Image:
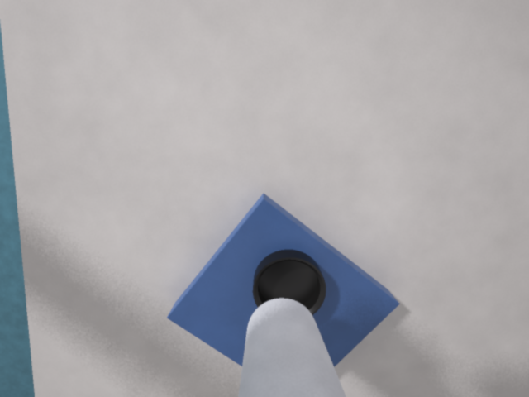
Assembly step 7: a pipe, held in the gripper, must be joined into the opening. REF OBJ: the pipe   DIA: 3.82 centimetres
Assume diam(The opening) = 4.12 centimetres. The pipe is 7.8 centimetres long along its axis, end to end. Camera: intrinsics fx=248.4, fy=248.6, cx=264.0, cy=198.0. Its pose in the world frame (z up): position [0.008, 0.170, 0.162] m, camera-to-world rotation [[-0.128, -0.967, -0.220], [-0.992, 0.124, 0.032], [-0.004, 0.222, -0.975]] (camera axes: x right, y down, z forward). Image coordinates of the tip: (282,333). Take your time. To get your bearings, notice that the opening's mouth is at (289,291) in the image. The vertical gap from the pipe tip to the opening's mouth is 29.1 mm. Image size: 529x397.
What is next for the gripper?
Tilt the pipe's tail end 12.7° away from the viewer, pivoting on its tip. Shift the pipe 0.73 cm to the right and 0.56 cm toward the viewer. Then guide it straight in.
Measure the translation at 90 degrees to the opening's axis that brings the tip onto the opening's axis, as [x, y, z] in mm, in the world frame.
[5.6, -7.3, 0.0]
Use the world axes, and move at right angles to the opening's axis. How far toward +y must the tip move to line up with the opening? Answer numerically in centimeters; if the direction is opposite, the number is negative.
-0.73
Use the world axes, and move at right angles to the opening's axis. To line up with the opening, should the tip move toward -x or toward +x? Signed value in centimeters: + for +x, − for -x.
0.56
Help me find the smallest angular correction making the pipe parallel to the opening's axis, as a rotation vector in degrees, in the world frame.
[-2, -13, 0]
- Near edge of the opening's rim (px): (286,262)
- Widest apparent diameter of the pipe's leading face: 70 px
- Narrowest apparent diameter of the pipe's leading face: 69 px
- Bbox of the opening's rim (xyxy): [257, 262, 320, 318]
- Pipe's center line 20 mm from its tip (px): (285,356)
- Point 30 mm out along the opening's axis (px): (294,324)
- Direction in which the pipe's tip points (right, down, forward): [0.00, 0.00, 1.00]
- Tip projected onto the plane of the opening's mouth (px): (279,300)
